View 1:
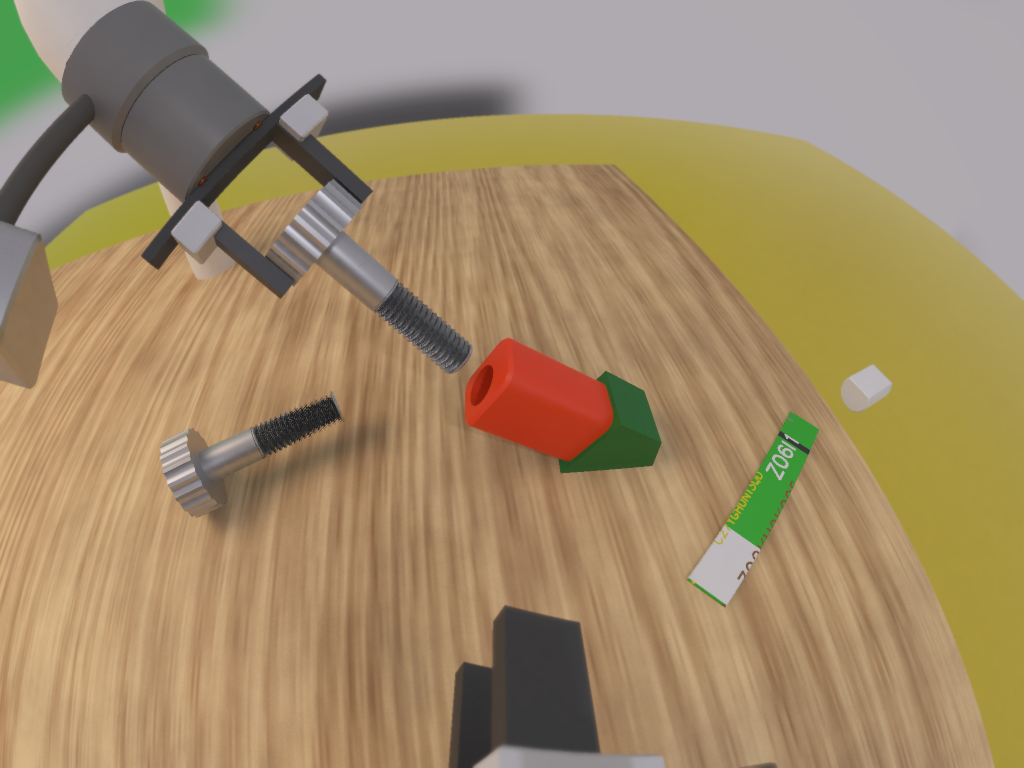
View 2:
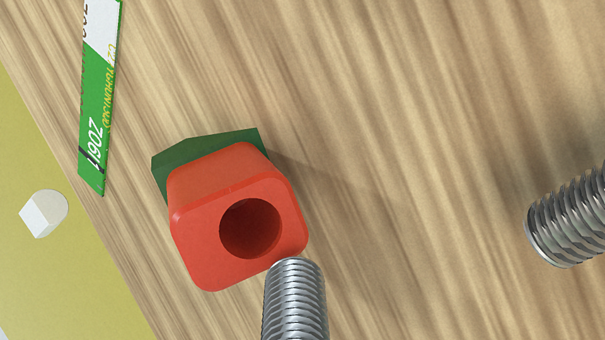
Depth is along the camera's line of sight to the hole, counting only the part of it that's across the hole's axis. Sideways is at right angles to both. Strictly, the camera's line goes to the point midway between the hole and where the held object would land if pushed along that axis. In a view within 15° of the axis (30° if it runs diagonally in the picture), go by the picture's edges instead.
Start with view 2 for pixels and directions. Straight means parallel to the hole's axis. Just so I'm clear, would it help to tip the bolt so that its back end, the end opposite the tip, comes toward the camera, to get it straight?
Yes
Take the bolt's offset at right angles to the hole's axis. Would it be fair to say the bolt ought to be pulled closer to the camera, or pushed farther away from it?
pulled
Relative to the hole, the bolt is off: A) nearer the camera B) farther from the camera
B
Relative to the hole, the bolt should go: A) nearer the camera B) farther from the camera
A
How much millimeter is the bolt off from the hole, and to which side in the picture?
4.2 mm to the right
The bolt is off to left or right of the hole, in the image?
Right
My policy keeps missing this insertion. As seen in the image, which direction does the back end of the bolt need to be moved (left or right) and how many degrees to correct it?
Right, 16 degrees
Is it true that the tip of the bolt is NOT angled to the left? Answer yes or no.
yes
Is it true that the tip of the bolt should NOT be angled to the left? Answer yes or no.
no
